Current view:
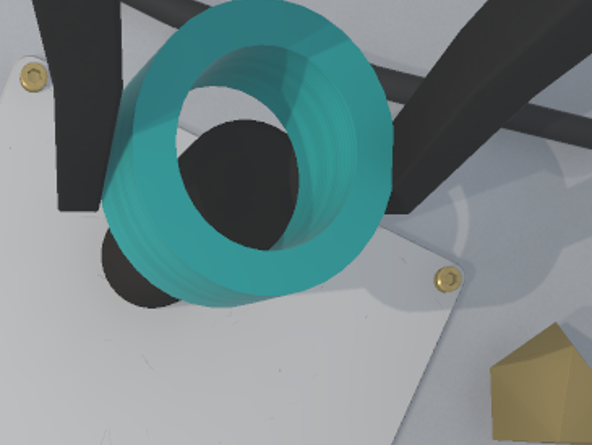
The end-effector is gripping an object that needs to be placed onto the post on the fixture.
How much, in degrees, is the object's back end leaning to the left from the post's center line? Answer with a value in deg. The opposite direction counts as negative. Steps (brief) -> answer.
Leading end at (219, 178)
10 mm back along its center line: (252, 158)
If it were straight, that would be at (244, 159)
The difference has a component of 8.5 px to the right
At about 6.71 px/mm, that's 8.5 / 6.71 = 1.3 mm
Its back end leans asin(1.3 / 10) = 7° that way, so its leading end points to the left
=> -7
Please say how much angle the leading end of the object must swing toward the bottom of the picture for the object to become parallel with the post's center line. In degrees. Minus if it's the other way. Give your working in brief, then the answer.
Leading end at (219, 178)
10 mm back along its center line: (252, 158)
If it were straight, that would be at (244, 159)
The difference has a component of 1.0 px toward the top of the picture
At about 7.14 px/mm, that's 1.0 / 7.14 = 0.1 mm
Its back end leans asin(0.1 / 10) = 1° that way, so its leading end points toward the bottom of the picture
=> -1
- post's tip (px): (249, 193)
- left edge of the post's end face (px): (187, 192)
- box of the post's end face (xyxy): [187, 127, 311, 258]
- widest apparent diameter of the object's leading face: 264 px
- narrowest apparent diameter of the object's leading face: 234 px
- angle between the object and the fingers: 21 degrees
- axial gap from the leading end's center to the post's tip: 9.1 mm
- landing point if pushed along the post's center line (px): (200, 192)
